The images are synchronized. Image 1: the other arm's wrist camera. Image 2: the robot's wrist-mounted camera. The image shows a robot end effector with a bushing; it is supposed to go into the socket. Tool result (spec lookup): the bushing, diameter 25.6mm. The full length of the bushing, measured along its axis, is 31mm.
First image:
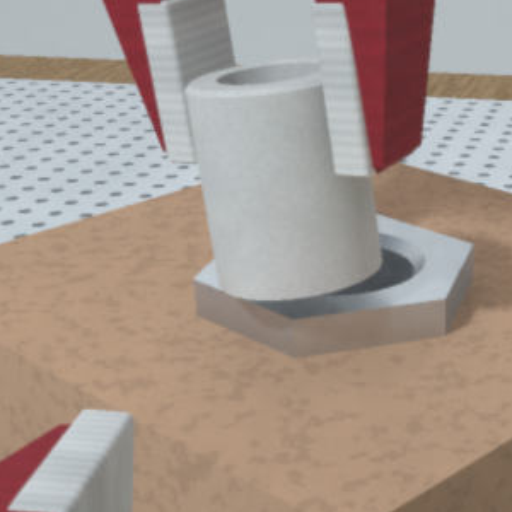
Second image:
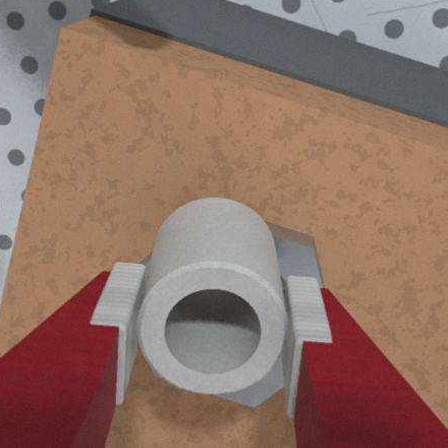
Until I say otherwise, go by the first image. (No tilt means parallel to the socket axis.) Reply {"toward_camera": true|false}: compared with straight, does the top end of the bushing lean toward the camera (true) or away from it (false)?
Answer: {"toward_camera": false}

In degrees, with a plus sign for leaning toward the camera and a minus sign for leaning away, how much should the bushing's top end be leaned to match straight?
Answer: +4°

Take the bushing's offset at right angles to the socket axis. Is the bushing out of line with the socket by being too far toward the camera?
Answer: Yes

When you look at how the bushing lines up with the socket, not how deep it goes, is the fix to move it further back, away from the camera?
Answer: Yes

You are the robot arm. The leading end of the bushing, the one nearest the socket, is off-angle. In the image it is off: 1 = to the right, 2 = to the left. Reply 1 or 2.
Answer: 1

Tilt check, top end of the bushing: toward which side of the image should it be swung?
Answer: Right
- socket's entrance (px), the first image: (337, 260)
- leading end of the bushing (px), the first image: (300, 270)
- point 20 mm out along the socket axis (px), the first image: (333, 147)
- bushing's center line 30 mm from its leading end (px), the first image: (272, 79)
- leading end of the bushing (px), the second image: (214, 255)
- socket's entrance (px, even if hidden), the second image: (230, 314)
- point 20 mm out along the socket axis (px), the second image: (220, 364)
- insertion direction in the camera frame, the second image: [0.10, -0.30, 0.95]
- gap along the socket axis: 4.9 mm
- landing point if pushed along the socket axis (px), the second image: (217, 245)
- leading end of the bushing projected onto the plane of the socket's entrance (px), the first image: (302, 299)
